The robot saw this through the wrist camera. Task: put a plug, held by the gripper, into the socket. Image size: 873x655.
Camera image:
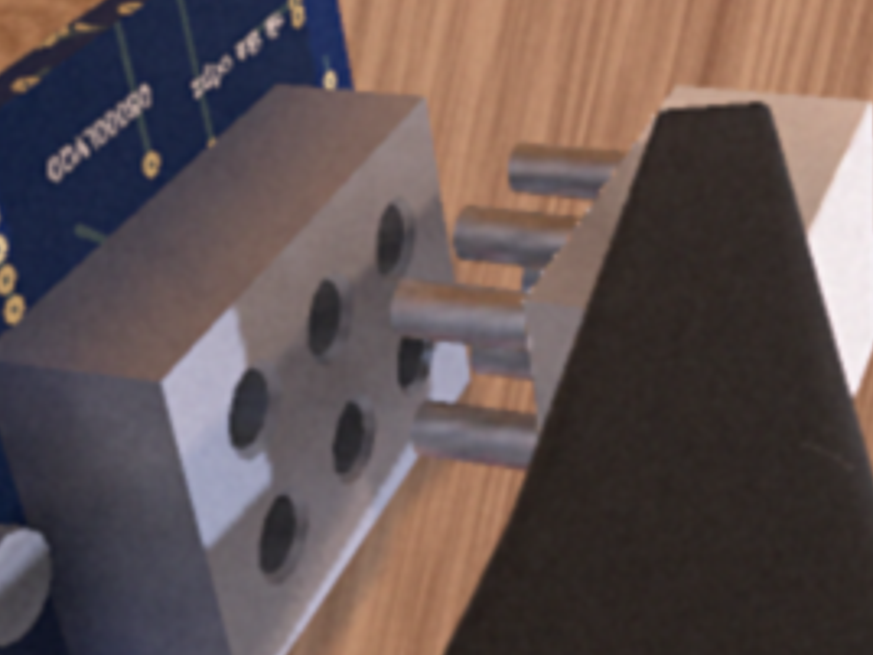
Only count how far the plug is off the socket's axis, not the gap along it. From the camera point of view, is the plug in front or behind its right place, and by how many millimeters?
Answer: Behind, 12.9 mm

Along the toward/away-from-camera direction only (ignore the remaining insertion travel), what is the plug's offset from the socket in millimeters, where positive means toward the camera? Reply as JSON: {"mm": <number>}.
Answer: {"mm": -12.9}

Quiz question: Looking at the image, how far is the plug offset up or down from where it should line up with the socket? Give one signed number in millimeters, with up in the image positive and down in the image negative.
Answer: +8.6 mm
